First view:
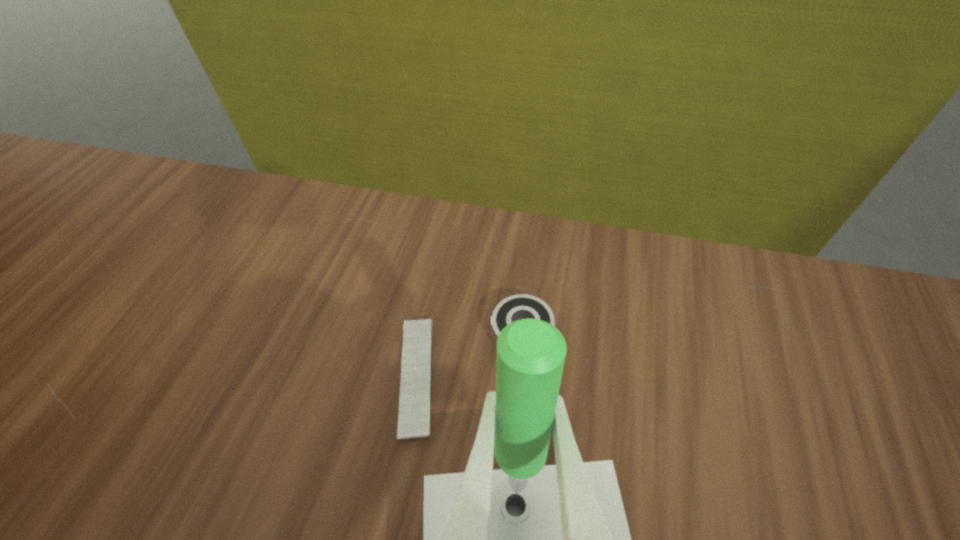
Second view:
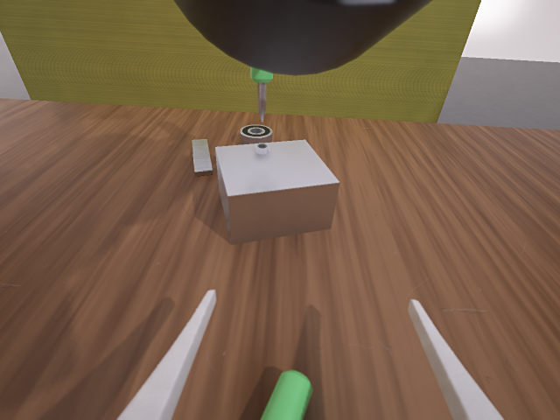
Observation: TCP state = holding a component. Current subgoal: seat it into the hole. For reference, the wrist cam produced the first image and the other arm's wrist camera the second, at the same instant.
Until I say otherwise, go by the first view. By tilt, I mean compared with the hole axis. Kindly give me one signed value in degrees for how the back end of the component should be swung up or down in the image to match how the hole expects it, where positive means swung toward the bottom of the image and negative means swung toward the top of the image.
+8.9°
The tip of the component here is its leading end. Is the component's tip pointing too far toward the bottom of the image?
Yes
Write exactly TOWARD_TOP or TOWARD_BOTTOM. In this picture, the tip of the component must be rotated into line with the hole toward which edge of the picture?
TOWARD_TOP
